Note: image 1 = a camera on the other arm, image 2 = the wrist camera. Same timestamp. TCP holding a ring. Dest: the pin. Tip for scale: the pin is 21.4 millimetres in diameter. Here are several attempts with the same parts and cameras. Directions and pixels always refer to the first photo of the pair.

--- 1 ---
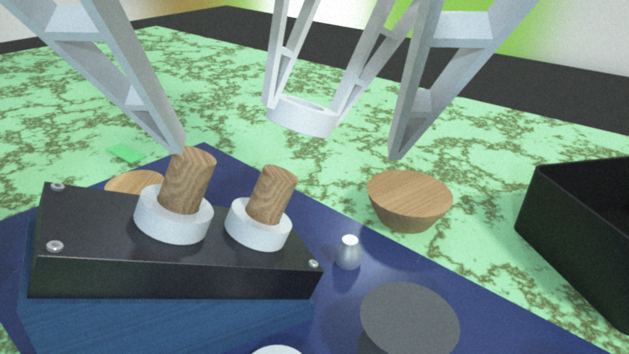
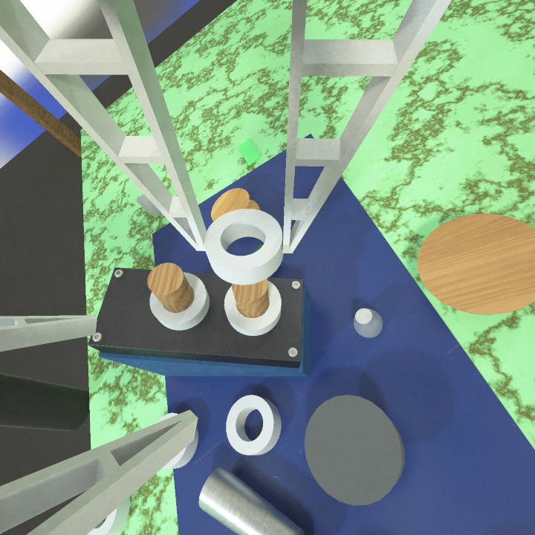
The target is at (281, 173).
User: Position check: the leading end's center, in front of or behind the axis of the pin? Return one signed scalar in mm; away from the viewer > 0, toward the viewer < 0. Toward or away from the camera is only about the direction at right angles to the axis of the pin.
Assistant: +3.1

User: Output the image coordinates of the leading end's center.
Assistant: (298, 126)

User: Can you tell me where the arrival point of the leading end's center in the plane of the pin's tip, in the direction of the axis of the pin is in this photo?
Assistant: (278, 170)

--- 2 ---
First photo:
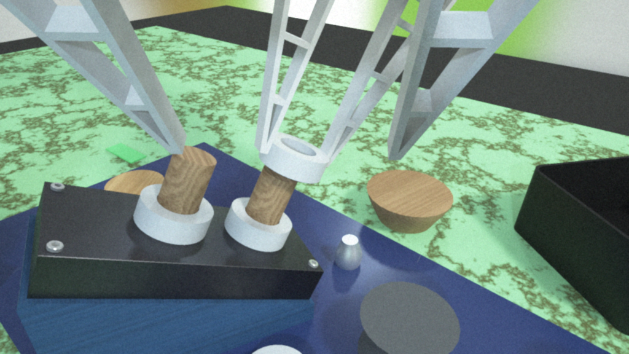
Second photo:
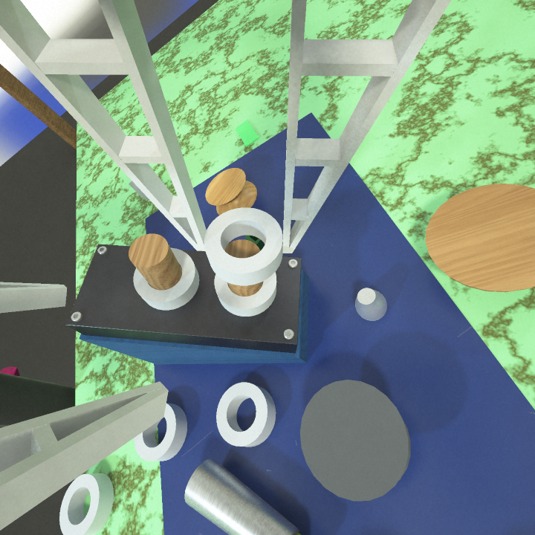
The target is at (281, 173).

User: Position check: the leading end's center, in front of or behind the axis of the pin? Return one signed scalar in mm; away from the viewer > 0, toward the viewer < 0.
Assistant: +1.0

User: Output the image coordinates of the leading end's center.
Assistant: (289, 166)

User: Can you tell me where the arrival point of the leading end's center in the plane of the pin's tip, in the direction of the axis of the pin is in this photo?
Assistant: (286, 175)

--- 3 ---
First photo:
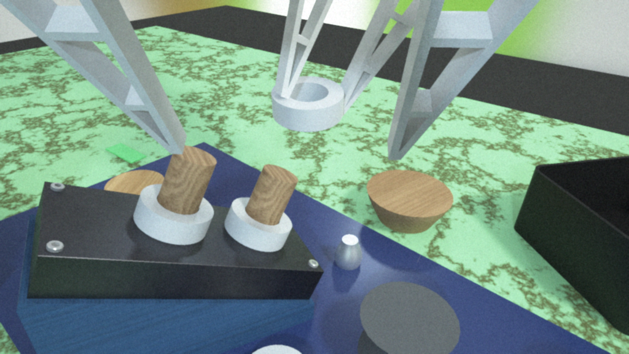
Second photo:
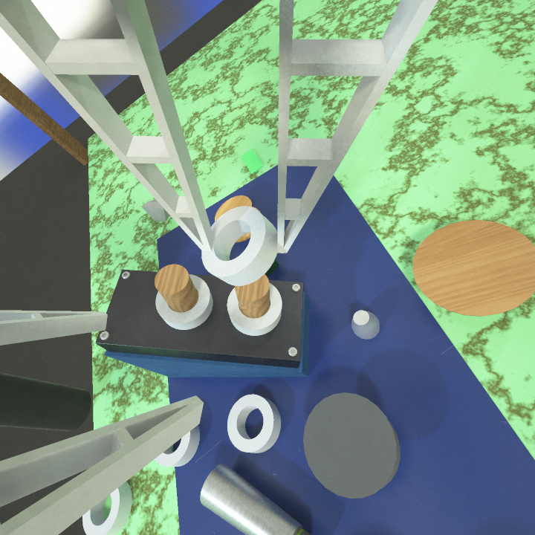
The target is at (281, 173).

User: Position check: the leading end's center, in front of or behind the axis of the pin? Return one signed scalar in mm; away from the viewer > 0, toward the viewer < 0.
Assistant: -0.2

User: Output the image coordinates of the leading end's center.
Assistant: (307, 113)

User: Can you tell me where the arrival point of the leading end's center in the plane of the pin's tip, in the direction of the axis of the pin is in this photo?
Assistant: (280, 173)

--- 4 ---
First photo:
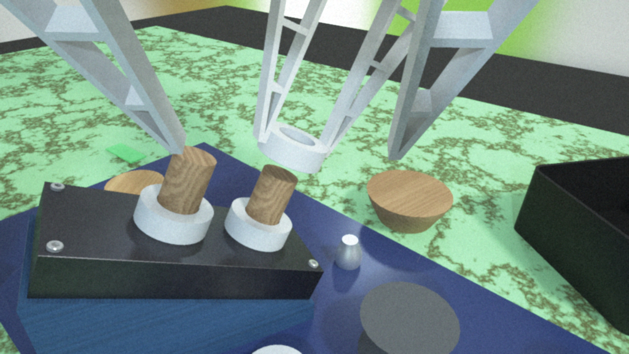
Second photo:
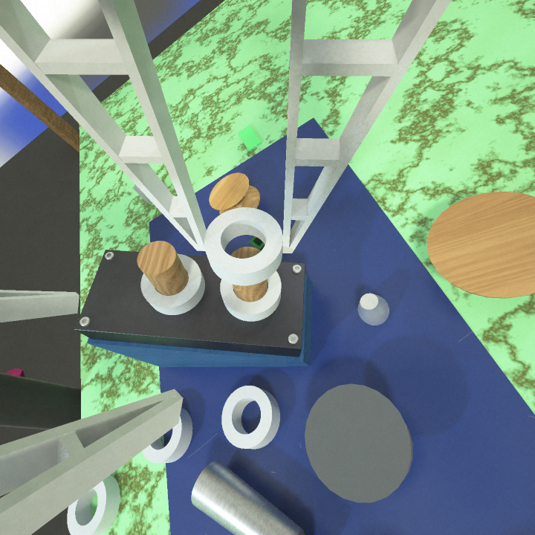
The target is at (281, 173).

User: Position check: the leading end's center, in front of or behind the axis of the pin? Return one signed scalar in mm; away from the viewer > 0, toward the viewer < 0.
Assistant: +0.3

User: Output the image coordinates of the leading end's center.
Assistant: (288, 156)

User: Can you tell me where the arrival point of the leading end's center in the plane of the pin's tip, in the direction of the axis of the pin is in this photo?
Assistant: (280, 173)

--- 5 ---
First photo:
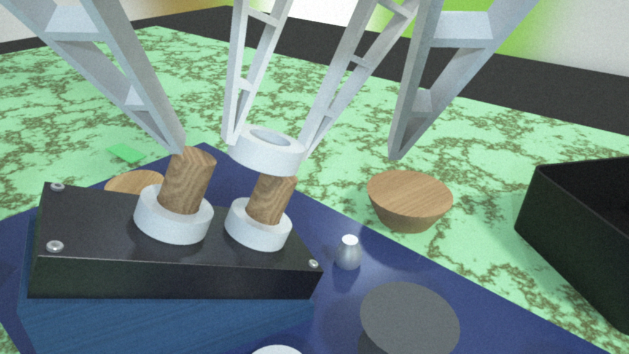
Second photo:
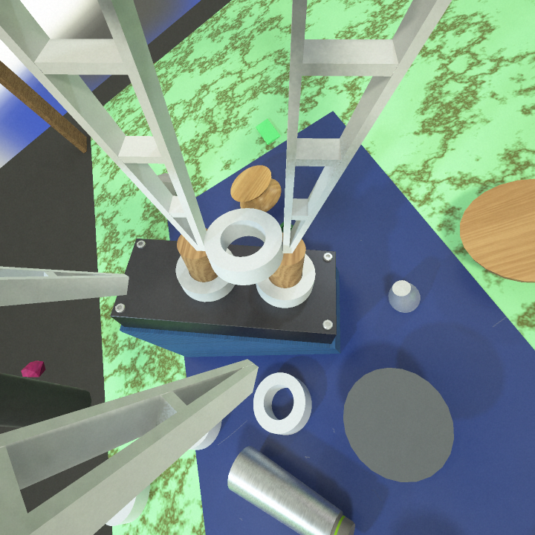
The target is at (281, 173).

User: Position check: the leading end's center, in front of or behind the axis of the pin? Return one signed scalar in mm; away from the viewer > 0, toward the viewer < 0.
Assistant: -19.0

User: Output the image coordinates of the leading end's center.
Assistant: (262, 160)

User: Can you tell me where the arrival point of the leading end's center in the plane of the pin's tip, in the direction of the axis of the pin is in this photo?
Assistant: (256, 175)
